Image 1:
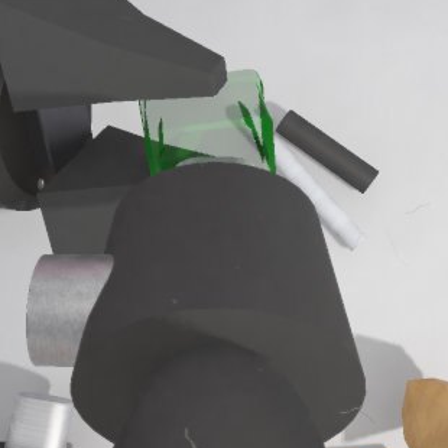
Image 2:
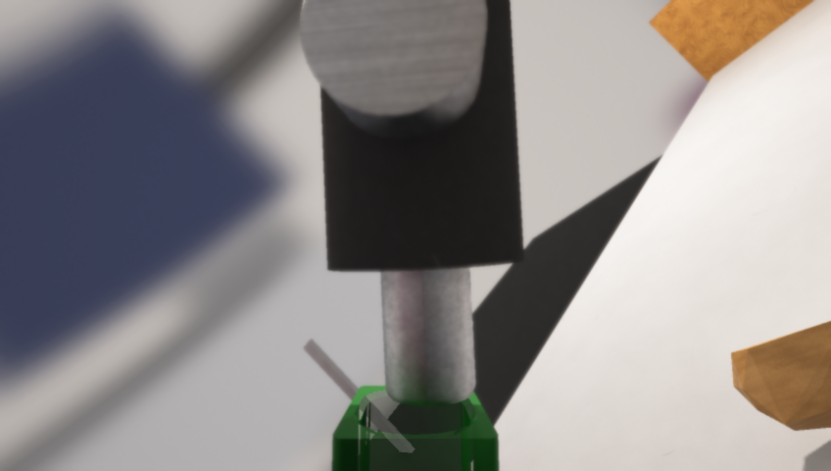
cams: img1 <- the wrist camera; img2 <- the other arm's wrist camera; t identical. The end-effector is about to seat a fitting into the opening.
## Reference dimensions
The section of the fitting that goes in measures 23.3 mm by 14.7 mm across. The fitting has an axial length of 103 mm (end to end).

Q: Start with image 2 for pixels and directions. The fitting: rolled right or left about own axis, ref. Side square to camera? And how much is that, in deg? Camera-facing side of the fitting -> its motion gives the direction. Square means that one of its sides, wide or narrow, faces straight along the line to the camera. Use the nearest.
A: left, 4 deg

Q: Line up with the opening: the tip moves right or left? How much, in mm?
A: left, 2.9 mm

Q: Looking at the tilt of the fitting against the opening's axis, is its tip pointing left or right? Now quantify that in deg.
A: right, 3 deg

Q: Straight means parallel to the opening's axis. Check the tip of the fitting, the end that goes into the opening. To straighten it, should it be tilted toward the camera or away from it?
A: Toward the camera

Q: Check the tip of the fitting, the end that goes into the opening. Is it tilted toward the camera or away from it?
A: Away from it

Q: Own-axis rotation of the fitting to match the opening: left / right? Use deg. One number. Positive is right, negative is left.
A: 6

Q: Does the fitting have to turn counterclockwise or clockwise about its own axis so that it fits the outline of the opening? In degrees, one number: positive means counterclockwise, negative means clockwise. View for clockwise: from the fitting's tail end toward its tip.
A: 6
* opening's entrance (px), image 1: (212, 163)
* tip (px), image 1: (215, 182)
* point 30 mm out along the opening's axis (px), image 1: (227, 235)
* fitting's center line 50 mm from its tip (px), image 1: (217, 323)
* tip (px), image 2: (432, 382)
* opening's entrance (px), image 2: (415, 406)
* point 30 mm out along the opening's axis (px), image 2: (415, 233)
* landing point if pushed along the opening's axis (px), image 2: (432, 406)
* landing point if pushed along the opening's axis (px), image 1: (213, 173)
